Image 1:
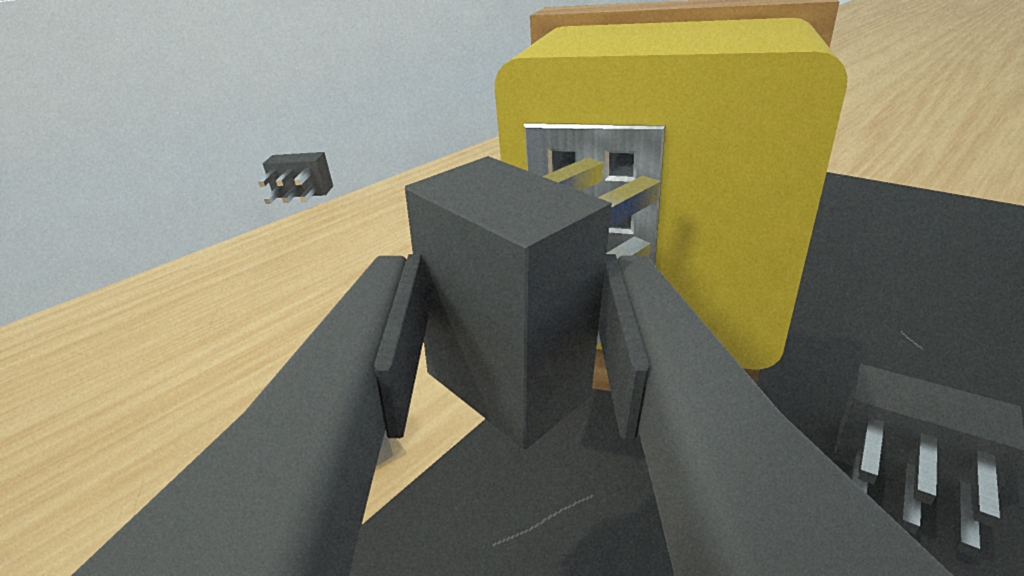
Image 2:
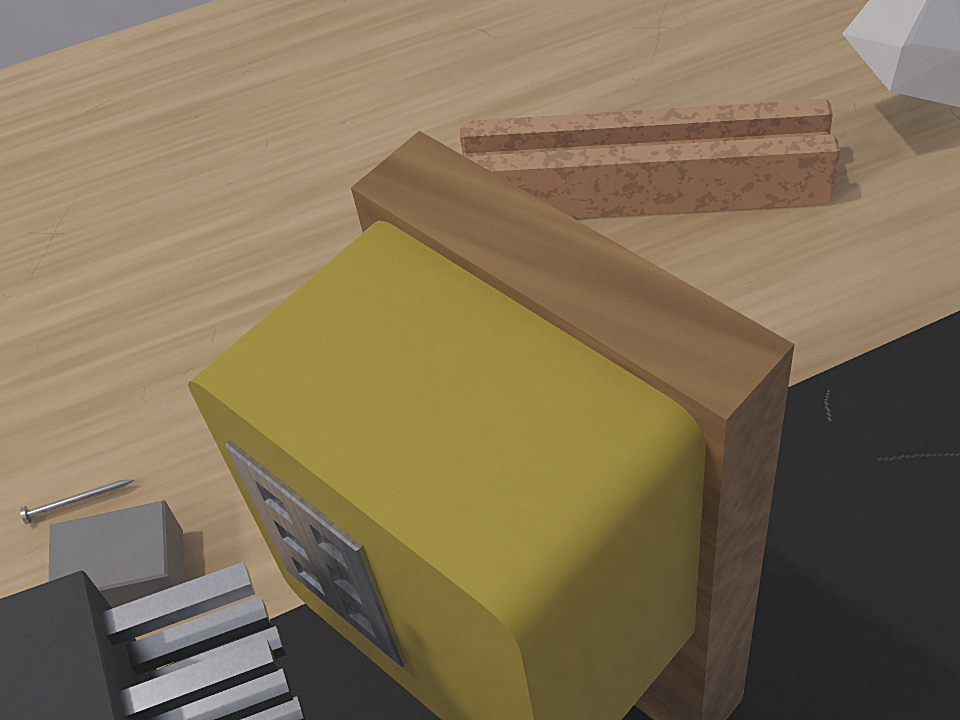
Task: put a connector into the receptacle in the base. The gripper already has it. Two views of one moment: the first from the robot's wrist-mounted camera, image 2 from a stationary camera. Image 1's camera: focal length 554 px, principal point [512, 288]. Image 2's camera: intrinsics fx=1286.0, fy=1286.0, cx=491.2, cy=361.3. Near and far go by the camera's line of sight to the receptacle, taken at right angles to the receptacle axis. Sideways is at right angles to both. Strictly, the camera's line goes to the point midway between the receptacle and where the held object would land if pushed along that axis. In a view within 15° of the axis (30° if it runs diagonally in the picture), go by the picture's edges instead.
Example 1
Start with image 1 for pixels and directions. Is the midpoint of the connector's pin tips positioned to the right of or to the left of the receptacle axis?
Right

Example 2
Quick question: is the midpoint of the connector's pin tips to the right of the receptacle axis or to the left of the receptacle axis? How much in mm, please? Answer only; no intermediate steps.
5.8 mm right

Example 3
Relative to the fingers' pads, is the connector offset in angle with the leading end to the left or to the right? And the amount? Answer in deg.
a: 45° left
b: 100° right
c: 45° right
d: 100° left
c

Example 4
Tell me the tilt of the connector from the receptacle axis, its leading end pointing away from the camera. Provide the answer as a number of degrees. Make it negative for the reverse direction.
-7

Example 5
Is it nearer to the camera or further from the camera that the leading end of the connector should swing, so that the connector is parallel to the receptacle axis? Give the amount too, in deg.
7° further

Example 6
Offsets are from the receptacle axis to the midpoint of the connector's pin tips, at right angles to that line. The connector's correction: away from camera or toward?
Away from the camera.

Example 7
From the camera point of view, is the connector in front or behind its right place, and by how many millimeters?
In front, 5.2 mm

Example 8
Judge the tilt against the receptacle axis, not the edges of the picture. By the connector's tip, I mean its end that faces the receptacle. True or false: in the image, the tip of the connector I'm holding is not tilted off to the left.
True

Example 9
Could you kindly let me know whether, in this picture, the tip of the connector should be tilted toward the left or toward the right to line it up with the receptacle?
The tip should be tilted toward the left.

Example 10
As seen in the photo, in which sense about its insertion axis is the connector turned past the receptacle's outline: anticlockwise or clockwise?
clockwise

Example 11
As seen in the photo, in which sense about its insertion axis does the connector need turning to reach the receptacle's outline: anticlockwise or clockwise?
anticlockwise
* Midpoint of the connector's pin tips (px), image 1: [614, 237]
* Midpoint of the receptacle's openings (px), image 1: [591, 217]
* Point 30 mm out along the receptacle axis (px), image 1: [559, 292]
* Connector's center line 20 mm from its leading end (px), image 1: [544, 278]
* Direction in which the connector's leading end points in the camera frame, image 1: [0.71, -0.40, 0.58]
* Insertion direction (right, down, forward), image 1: [0.30, -0.53, 0.79]
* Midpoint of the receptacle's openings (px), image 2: [317, 562]
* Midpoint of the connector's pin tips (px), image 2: [276, 646]
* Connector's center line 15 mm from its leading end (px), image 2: [176, 683]
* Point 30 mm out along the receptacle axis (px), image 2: [170, 706]
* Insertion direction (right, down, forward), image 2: [0.66, -0.64, 0.39]
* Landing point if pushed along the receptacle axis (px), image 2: [345, 578]
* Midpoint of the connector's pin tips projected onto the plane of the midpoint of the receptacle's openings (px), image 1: [624, 206]

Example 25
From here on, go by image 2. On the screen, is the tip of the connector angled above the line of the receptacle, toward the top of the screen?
No

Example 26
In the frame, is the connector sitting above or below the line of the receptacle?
Below

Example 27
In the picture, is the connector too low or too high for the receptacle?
It's too low in the picture.

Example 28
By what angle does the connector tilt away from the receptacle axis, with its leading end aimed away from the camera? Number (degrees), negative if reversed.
-12
